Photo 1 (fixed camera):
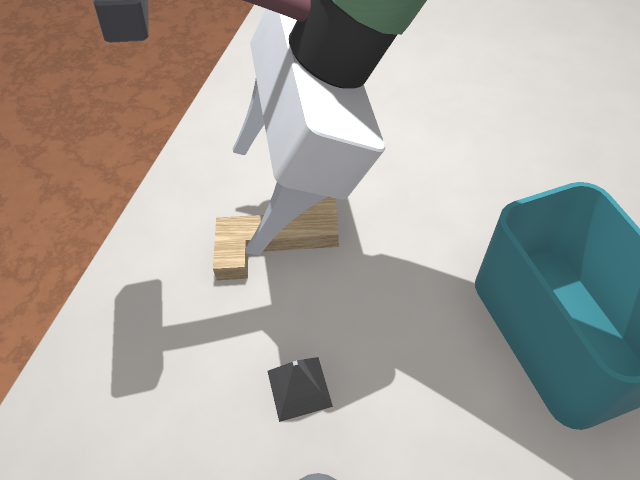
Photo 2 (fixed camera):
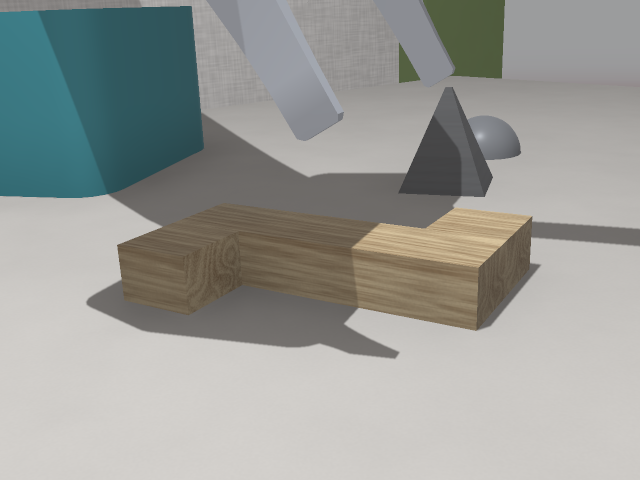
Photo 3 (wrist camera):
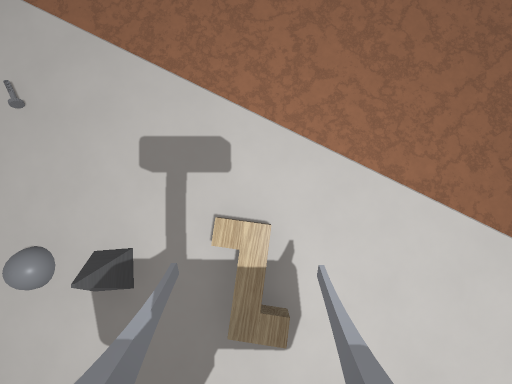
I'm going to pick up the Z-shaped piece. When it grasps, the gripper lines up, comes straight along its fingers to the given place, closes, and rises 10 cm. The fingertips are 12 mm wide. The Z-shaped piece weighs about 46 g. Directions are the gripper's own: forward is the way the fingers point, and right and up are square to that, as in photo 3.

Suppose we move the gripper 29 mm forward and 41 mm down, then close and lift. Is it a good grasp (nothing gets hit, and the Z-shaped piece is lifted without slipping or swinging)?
Yes

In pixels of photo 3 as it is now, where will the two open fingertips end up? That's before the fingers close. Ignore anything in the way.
[196, 277] and [305, 279]

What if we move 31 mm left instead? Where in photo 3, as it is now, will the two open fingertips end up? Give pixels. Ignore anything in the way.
[135, 267] and [274, 269]

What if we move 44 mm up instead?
[167, 216] and [325, 217]
